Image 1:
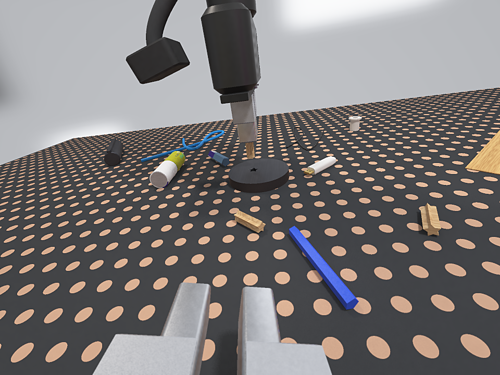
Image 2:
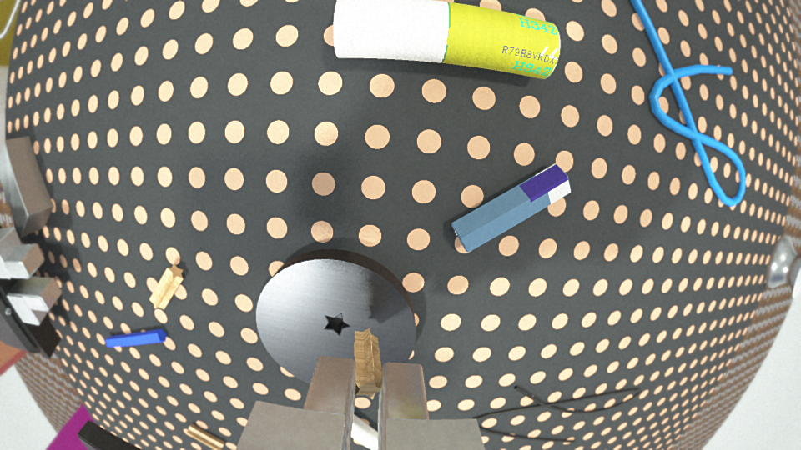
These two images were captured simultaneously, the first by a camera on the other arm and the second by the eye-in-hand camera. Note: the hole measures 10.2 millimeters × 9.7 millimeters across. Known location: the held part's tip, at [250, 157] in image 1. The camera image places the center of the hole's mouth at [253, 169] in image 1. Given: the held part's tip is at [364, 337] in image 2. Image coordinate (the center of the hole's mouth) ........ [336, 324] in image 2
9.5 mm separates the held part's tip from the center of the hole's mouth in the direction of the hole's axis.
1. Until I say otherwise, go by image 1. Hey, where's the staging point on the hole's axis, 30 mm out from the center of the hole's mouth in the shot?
[250, 143]

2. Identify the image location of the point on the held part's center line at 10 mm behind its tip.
[249, 149]

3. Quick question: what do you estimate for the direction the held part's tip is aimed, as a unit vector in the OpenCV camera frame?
[0.12, 0.93, 0.34]

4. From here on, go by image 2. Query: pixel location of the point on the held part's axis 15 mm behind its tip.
[366, 364]

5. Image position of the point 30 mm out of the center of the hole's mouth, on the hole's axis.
[322, 377]

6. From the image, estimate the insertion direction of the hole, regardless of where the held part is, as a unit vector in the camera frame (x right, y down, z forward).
[-0.03, -0.29, 0.96]

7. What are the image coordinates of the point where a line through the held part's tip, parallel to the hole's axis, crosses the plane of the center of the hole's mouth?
[366, 322]

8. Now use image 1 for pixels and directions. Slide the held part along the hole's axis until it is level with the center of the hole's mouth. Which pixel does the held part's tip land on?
[252, 165]

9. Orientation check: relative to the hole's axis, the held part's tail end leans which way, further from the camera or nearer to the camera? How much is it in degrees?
5.9° further

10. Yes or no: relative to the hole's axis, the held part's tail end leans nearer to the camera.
no

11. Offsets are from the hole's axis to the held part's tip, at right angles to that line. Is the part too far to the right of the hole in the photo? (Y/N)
N

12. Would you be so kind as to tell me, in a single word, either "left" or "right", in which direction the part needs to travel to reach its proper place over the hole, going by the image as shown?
right

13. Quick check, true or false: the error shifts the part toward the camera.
False

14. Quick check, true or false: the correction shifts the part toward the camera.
True

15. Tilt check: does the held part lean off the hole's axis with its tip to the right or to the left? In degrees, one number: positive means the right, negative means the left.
-0.6

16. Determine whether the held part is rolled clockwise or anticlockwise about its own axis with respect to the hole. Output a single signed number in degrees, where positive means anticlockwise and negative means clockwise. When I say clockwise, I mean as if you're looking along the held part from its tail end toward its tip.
2.9
